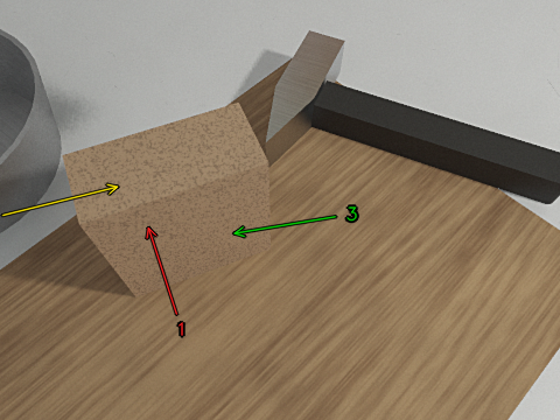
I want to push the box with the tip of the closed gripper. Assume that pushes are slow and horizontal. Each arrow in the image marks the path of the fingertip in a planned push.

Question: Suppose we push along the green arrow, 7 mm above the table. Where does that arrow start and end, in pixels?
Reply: From (335, 216) to (234, 233)

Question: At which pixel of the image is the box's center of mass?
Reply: (182, 209)

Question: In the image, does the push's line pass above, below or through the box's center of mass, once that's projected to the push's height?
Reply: Through it

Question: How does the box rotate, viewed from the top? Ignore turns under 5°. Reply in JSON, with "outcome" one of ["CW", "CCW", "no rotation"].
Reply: {"outcome": "no rotation"}
